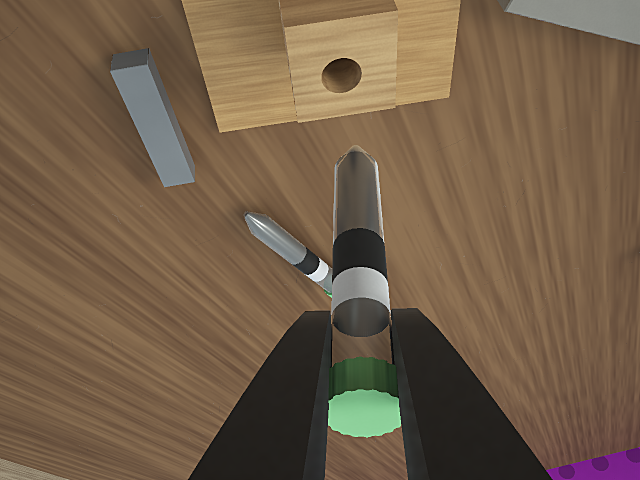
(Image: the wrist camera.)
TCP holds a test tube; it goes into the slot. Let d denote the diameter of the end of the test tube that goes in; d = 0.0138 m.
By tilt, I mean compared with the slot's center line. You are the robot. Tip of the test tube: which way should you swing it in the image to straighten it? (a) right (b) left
b

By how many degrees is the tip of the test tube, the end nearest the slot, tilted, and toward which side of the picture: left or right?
6.4° to the right

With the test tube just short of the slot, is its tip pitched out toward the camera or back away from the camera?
Back away from the camera

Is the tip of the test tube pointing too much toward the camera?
No

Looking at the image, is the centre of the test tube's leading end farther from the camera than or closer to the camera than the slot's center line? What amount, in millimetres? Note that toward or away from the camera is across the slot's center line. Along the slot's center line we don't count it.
5.9 mm farther

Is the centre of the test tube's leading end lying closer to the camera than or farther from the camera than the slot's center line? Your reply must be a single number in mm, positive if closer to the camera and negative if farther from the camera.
-5.9
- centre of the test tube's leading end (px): (355, 149)
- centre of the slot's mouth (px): (341, 76)
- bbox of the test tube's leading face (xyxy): [350, 144, 360, 153]
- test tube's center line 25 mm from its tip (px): (356, 193)
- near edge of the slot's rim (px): (337, 59)
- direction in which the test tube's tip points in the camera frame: [0.03, -0.66, 0.75]
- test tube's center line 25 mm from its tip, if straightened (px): (369, 204)
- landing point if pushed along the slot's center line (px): (340, 90)
